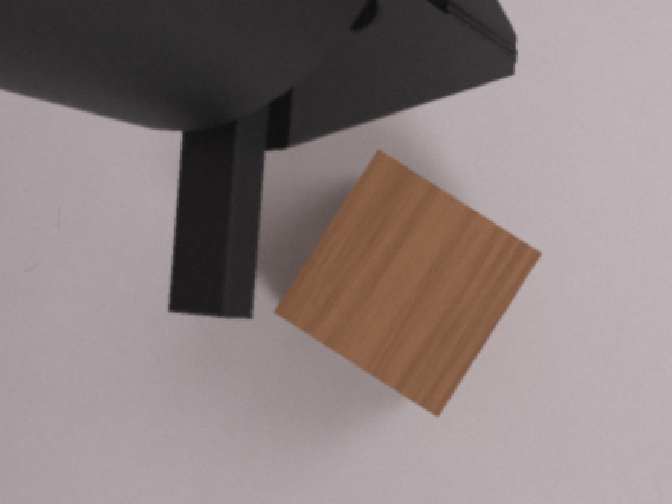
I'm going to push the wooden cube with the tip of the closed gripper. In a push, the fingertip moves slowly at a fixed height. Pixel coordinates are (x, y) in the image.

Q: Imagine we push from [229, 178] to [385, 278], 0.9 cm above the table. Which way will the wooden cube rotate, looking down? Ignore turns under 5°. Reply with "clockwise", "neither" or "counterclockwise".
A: neither
